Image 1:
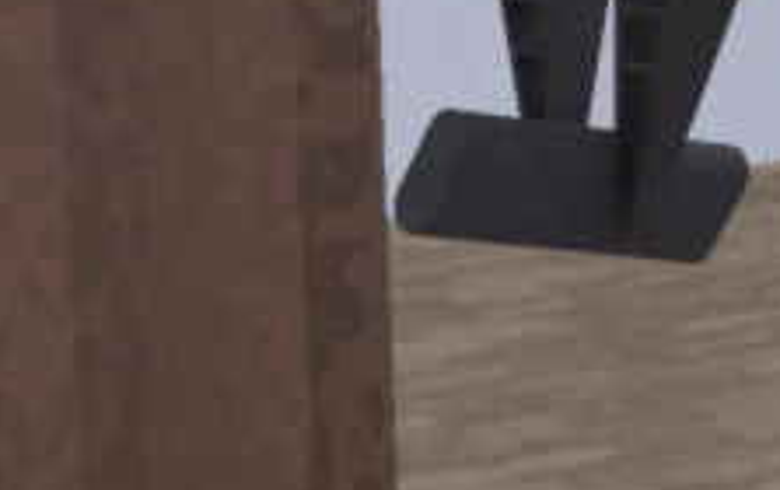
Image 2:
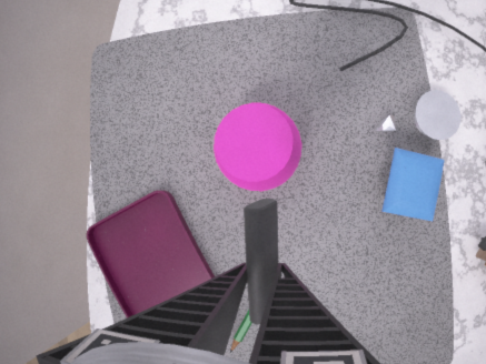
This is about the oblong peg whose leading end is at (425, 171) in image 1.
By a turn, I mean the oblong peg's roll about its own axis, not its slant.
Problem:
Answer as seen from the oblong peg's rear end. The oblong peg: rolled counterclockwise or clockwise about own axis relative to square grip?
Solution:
counterclockwise
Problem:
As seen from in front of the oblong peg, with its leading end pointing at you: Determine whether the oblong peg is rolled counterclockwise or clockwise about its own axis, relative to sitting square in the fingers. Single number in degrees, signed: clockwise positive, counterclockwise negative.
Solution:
24
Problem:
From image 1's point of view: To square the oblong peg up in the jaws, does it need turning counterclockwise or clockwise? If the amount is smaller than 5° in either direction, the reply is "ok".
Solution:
counterclockwise
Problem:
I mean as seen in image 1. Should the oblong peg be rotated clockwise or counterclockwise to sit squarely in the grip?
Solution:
counterclockwise
